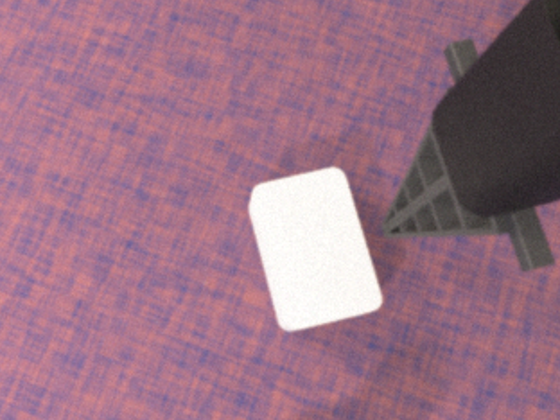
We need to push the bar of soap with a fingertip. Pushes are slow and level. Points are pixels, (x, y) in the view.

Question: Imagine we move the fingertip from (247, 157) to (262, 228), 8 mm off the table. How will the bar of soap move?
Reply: It slides, and turns counterclockwise by about 15° (seen from above).
